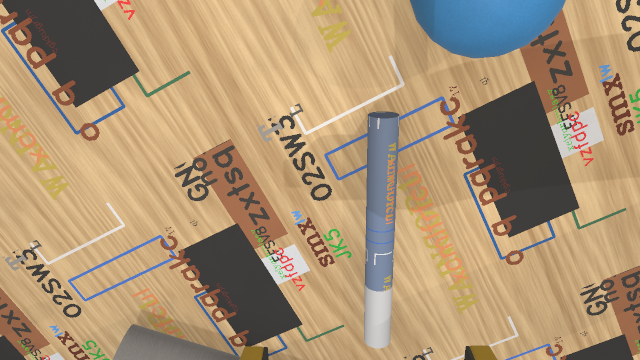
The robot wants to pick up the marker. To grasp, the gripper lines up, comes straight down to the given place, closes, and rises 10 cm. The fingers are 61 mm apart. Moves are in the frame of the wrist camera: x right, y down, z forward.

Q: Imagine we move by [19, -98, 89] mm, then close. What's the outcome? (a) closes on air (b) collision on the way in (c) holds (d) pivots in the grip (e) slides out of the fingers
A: a

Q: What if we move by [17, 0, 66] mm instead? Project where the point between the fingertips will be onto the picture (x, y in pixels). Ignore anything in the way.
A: [389, 301]
